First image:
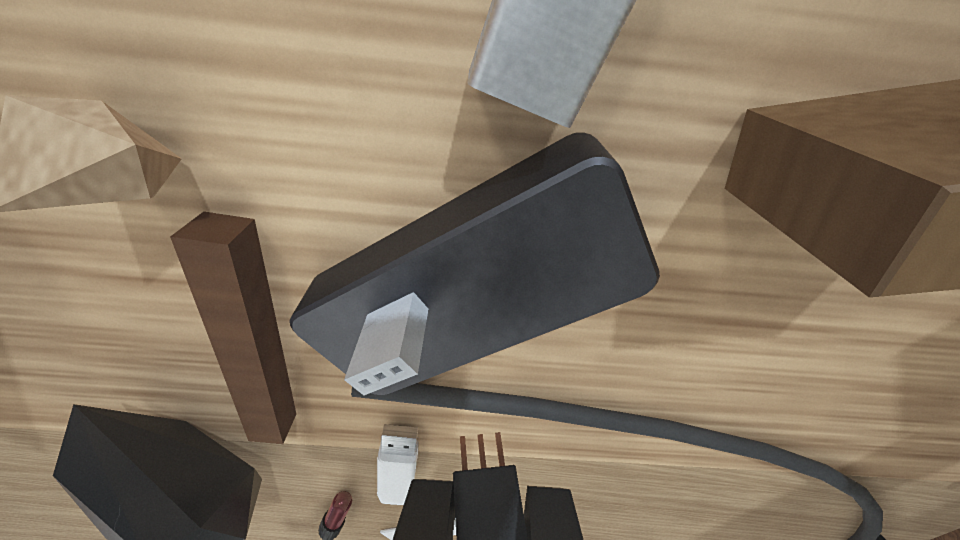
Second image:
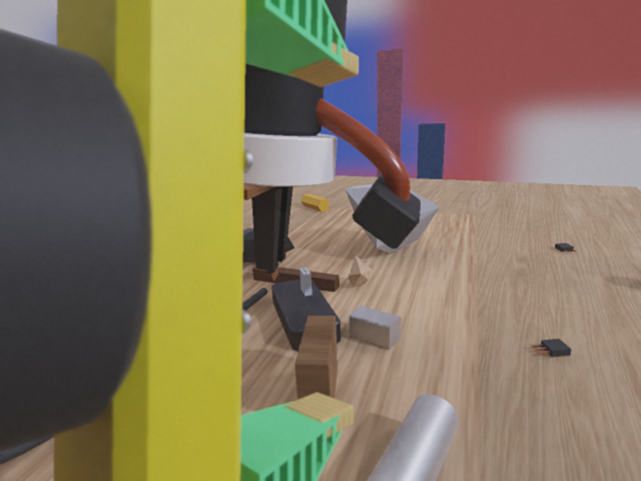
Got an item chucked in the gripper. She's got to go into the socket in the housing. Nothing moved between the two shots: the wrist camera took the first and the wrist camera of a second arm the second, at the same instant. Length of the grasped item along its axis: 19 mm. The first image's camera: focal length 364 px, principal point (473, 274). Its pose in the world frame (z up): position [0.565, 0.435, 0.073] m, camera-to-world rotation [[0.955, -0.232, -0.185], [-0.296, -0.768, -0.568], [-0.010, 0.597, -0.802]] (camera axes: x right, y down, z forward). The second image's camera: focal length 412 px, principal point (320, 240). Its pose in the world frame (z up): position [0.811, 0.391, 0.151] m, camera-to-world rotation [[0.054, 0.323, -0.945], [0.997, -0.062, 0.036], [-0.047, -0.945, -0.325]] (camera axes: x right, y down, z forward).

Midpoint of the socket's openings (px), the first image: (380, 377)
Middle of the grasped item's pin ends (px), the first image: (480, 435)
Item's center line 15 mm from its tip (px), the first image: (489, 525)
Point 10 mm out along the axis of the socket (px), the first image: (366, 430)
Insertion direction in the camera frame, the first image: [0.01, -0.60, 0.80]
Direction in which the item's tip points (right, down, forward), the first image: [-0.10, -0.73, 0.67]
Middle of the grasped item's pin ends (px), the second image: (276, 277)
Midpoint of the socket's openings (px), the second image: (305, 270)
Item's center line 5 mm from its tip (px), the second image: (274, 271)
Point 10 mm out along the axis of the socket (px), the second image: (304, 258)
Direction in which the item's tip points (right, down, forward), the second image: [0.25, 0.89, 0.37]
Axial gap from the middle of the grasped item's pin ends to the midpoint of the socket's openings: 2 mm
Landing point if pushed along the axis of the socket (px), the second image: (276, 279)
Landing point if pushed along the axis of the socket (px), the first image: (480, 427)

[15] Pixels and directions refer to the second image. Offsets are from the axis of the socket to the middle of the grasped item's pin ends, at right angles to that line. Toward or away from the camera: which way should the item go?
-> Away from the camera

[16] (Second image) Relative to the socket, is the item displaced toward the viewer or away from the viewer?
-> Toward the viewer

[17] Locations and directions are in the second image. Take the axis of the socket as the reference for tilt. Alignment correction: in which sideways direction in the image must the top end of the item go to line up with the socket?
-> Right

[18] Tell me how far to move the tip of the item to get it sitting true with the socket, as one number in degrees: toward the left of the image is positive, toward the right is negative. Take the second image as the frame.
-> 12°

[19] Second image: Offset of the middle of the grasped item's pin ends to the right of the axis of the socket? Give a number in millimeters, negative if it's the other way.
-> -21

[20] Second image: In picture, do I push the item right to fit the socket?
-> Yes

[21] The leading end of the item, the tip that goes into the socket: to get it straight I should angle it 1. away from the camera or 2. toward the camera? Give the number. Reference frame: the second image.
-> 2

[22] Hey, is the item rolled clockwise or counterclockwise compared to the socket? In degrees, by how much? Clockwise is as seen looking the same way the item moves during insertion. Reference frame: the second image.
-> Clockwise, 30 degrees

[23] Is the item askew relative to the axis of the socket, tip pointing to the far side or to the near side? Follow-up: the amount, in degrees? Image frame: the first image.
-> Near side, 10 degrees
